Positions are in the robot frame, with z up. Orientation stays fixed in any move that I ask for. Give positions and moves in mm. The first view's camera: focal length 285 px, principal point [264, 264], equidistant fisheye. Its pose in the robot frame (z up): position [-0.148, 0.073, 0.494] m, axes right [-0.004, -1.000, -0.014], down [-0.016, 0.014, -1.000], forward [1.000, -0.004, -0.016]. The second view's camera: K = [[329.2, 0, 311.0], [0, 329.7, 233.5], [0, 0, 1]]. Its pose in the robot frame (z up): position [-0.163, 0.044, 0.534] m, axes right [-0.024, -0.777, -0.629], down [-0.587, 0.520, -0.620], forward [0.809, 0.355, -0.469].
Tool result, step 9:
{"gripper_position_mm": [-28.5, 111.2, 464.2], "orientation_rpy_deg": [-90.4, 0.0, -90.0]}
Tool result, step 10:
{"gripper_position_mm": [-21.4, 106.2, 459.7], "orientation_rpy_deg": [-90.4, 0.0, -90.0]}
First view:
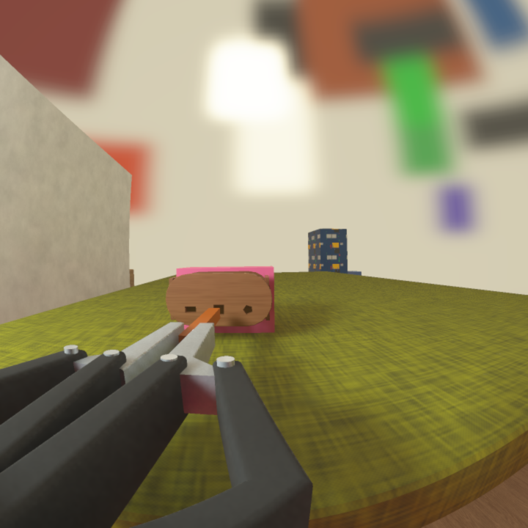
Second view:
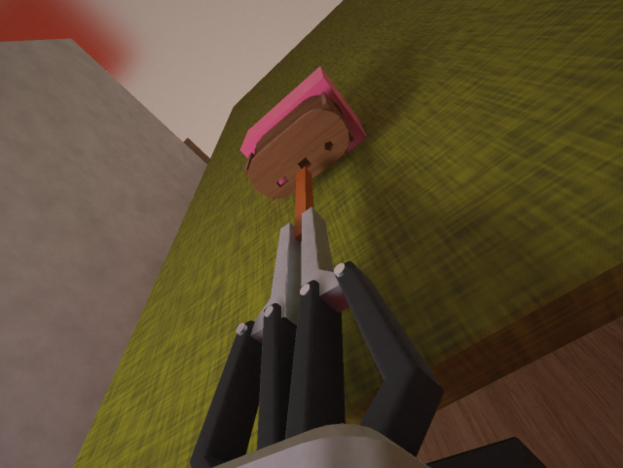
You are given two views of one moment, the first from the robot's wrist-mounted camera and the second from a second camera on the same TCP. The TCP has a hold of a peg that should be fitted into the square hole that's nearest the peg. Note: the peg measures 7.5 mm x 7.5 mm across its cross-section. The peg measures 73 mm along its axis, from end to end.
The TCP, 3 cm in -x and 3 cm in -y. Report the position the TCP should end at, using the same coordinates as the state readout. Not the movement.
[-51.4, 76.2, 459.7]

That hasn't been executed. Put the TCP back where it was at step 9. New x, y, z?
[-28.5, 111.2, 464.2]
